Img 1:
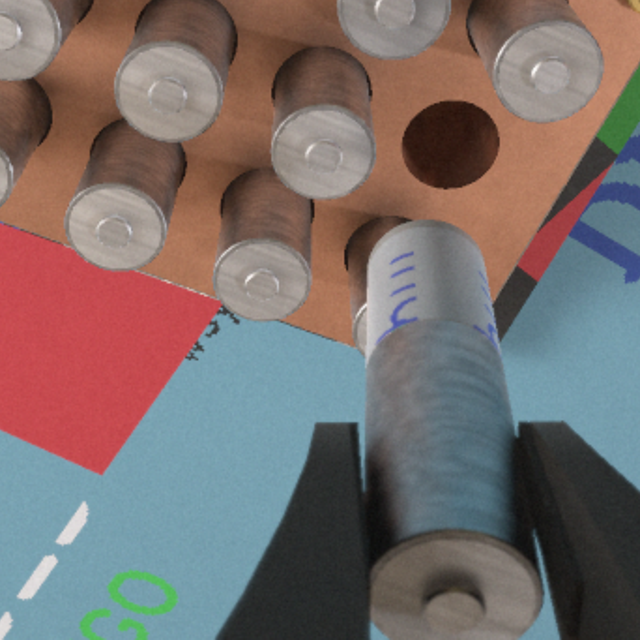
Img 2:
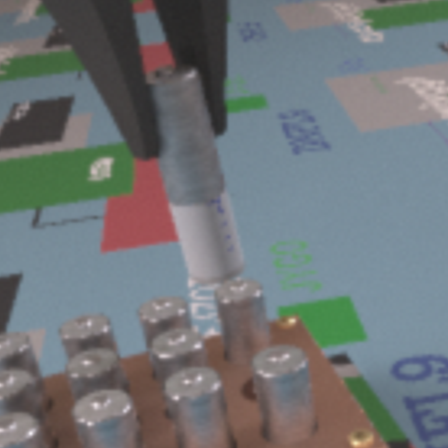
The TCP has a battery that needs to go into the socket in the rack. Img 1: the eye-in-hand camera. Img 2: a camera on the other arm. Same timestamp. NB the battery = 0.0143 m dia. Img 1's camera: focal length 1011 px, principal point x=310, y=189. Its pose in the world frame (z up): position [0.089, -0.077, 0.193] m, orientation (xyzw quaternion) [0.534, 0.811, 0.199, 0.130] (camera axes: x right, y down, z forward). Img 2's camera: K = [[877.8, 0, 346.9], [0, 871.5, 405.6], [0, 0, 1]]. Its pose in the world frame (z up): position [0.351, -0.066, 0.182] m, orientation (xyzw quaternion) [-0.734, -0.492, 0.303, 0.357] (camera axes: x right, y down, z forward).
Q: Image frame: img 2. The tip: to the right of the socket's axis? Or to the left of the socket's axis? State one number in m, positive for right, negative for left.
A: -0.0076

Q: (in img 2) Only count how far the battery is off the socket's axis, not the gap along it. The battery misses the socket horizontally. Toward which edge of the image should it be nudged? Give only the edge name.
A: right

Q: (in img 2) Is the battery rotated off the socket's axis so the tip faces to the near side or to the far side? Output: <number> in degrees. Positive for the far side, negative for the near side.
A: 1

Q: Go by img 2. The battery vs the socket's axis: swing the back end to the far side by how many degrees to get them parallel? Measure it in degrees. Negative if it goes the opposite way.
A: 1

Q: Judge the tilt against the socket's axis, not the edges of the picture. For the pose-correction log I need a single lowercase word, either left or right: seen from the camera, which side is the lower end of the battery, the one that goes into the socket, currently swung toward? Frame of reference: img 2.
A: right

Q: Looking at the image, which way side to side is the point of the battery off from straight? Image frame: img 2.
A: Right

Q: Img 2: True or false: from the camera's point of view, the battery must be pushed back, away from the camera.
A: True

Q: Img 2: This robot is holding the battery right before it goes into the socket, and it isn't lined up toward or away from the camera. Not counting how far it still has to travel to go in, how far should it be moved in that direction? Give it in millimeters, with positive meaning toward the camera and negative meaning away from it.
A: -3.0 mm
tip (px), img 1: x=425, y=269
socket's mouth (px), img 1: x=450, y=145
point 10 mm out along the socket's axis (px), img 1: x=458, y=174
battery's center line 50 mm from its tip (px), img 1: x=452, y=599
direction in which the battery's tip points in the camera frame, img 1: [0.06, -0.45, 0.89]
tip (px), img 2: x=218, y=272
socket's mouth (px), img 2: x=267, y=387
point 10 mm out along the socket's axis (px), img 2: x=262, y=357
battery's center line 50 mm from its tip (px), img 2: x=165, y=74
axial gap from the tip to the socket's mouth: 0.0390 m
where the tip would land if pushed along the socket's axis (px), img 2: x=242, y=397
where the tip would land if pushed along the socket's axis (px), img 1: x=400, y=136

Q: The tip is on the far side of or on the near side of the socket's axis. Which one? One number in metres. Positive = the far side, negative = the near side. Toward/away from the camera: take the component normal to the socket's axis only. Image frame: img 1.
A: -0.0036
